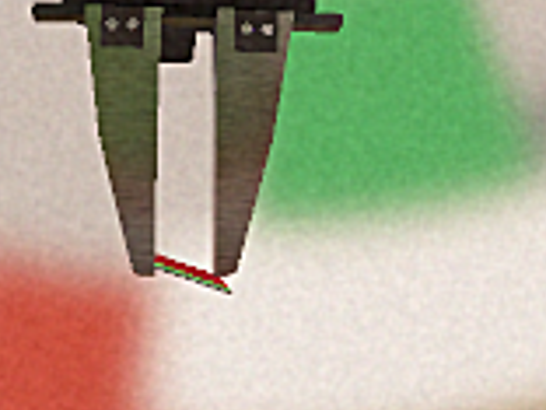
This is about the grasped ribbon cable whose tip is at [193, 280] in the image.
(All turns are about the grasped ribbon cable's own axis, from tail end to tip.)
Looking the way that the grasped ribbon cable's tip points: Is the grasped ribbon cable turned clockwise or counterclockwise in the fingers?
Counterclockwise
